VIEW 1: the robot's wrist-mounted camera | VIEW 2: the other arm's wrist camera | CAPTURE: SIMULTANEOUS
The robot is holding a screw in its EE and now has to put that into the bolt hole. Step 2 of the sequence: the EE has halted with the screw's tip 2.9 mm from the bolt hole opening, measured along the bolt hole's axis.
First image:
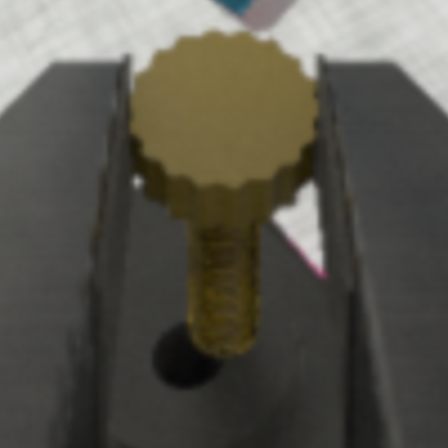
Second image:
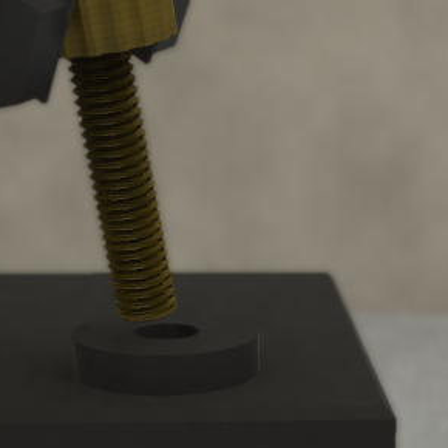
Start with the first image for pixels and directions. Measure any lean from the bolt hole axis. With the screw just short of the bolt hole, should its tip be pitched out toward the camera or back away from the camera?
Out toward the camera

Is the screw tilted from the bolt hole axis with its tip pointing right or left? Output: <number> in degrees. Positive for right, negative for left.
-11

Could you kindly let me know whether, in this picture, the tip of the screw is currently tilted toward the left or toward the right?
The tip is tilted toward the left.

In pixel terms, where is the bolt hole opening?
[189, 354]

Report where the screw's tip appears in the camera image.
[223, 327]

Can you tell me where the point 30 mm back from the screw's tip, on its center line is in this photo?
[223, 112]

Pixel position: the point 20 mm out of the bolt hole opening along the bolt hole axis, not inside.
[135, 220]

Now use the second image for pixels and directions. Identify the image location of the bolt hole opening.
[166, 331]

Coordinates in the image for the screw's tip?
[147, 310]

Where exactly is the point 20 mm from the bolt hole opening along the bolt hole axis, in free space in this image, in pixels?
[159, 126]

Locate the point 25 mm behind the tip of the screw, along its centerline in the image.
[96, 45]

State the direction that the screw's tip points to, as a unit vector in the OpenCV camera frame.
[0.09, 0.86, 0.49]

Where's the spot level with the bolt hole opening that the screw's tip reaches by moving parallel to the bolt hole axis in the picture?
[148, 339]

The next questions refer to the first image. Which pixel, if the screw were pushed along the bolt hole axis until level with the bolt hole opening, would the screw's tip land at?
[230, 345]
